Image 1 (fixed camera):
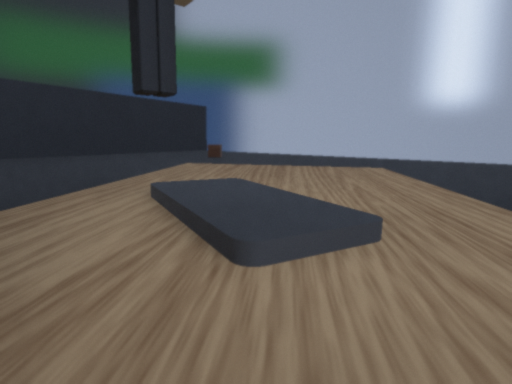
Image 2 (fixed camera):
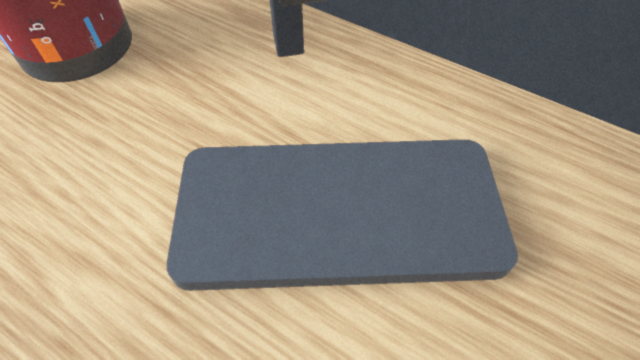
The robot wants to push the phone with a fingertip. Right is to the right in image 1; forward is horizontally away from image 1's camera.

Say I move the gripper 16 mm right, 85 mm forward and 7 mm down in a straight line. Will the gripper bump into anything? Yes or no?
No
